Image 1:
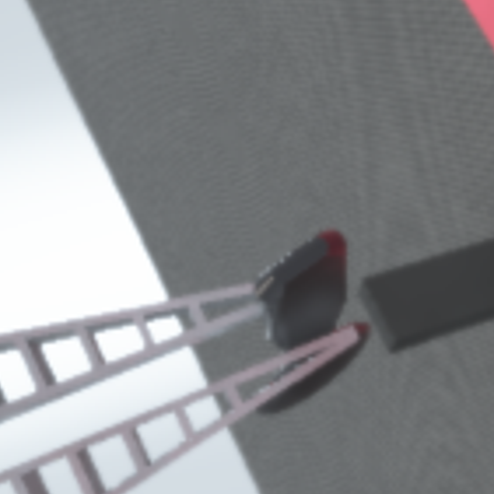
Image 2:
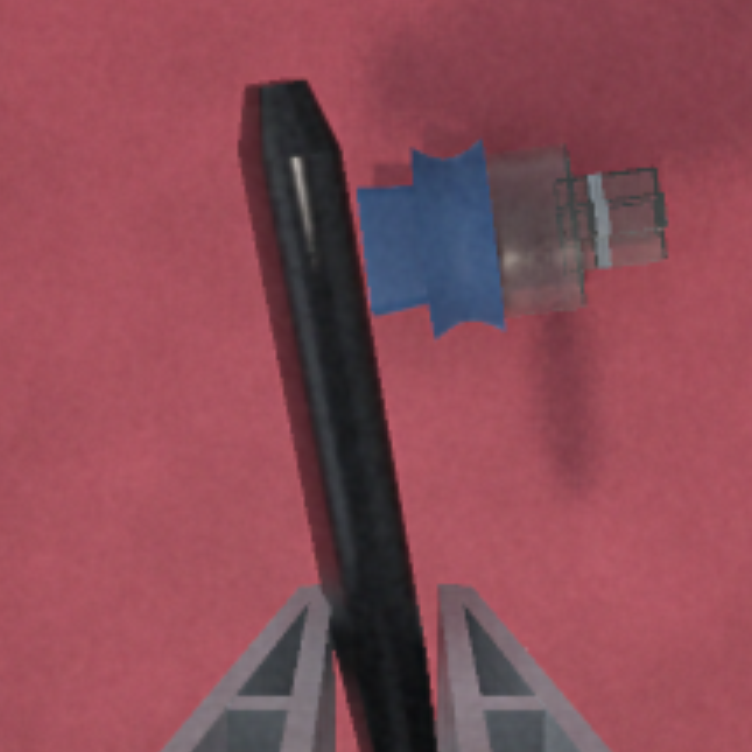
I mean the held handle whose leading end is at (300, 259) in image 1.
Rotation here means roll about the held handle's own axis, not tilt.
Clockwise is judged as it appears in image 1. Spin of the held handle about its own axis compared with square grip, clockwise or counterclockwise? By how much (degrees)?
Counterclockwise, 14°
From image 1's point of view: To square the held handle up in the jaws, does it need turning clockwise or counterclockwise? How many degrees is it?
Clockwise, 14°
